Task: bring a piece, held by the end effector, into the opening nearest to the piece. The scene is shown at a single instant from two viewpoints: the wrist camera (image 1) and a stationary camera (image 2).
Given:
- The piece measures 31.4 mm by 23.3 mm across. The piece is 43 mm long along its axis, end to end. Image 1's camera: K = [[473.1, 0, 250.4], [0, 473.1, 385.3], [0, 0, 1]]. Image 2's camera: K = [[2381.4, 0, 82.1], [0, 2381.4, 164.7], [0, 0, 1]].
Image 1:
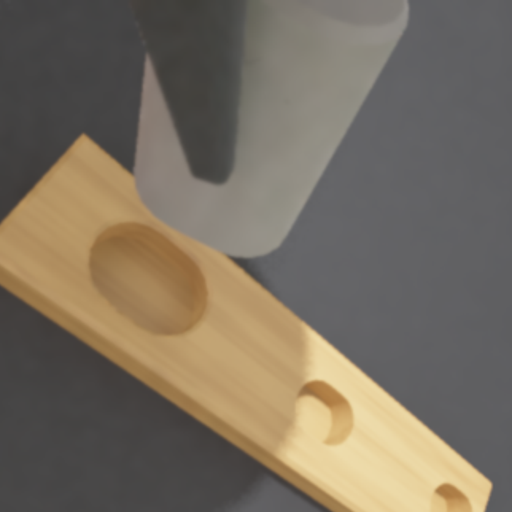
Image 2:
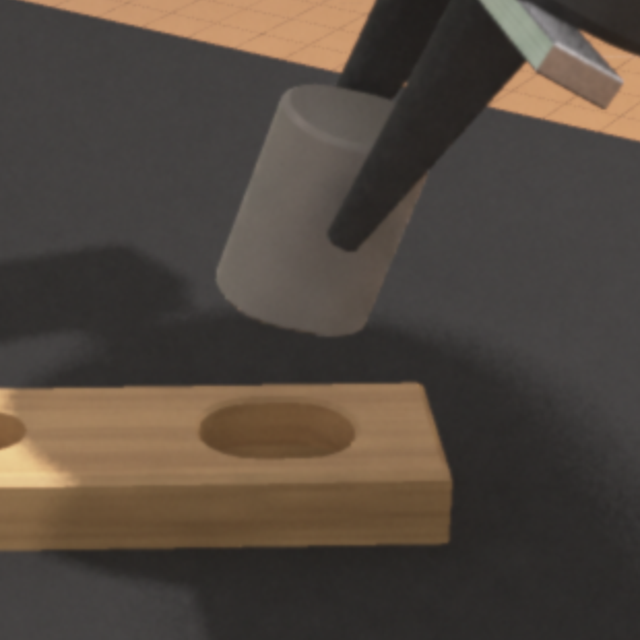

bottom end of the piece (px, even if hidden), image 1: (213, 201)
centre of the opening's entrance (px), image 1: (153, 277)
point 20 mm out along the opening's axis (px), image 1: (181, 249)
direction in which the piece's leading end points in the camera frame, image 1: [-0.30, 0.35, 0.89]
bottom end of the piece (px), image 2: (289, 300)
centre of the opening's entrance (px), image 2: (276, 426)
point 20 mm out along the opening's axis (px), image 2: (279, 339)
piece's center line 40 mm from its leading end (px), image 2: (357, 130)
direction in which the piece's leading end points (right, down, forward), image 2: [-0.28, 0.83, 0.48]
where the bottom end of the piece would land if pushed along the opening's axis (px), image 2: (285, 442)
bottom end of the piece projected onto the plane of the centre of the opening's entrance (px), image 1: (162, 256)
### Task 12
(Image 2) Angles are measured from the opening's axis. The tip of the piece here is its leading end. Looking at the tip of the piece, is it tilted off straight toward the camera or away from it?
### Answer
Away
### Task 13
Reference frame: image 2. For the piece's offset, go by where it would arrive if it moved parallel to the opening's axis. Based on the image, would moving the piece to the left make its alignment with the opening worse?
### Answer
No
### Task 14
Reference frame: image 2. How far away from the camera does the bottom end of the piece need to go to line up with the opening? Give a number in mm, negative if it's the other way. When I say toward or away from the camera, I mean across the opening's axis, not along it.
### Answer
6
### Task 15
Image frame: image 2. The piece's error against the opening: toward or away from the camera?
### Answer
Toward
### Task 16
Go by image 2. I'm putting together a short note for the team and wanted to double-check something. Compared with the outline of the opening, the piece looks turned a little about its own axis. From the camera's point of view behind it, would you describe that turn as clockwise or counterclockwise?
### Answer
Counterclockwise
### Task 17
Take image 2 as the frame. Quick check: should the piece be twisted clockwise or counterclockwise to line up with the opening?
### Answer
clockwise
